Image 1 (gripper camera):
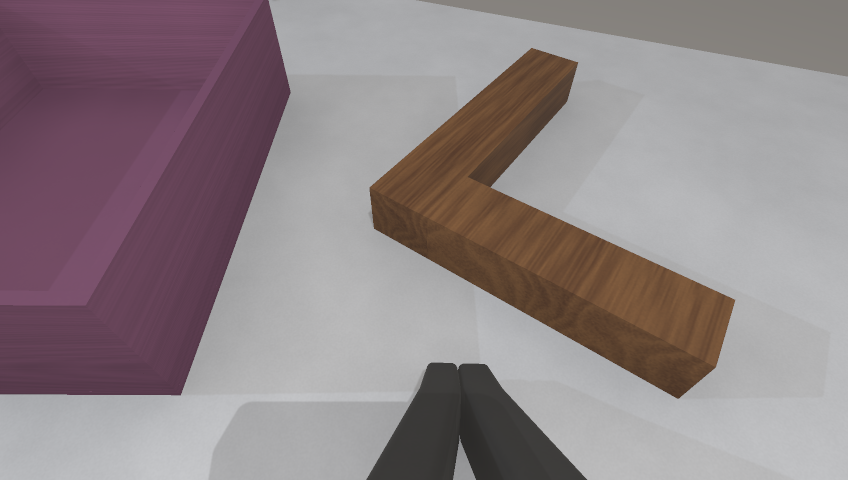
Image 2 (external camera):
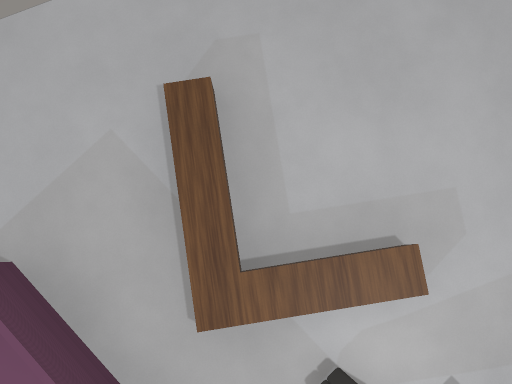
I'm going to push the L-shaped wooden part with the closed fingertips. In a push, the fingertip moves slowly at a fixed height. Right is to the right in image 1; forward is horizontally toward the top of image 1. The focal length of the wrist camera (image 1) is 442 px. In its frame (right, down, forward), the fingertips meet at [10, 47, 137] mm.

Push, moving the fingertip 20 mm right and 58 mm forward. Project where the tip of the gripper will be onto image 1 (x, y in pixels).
[501, 247]

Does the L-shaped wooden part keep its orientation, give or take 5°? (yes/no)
yes

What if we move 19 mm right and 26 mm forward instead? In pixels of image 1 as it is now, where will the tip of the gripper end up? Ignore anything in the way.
[509, 318]

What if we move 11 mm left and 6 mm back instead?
[421, 410]
